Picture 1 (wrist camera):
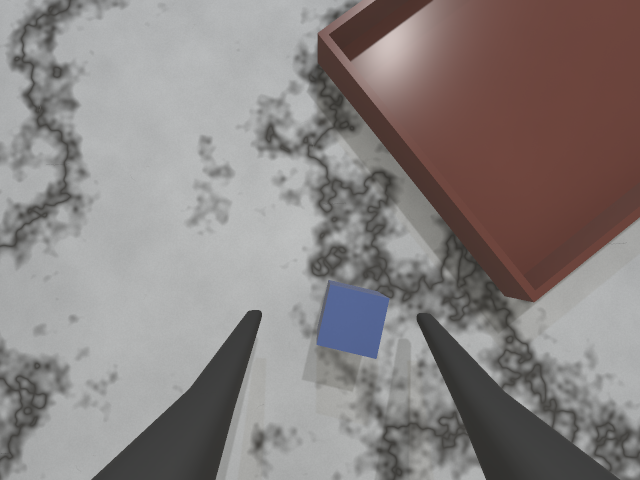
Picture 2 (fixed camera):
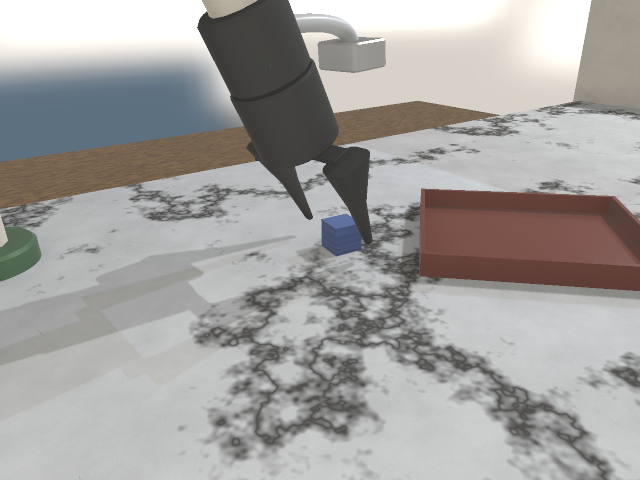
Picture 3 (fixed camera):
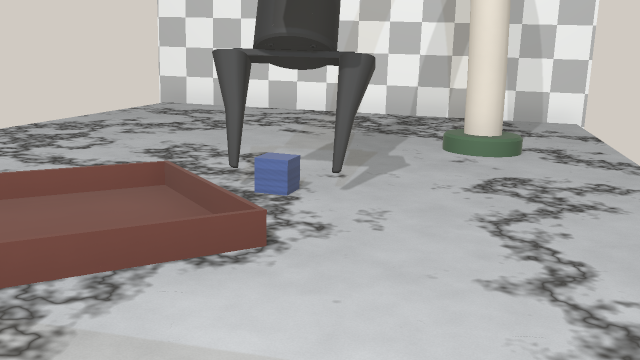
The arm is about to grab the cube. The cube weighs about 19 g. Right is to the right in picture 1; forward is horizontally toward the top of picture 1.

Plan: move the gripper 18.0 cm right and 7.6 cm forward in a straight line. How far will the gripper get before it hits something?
About 3.4 cm
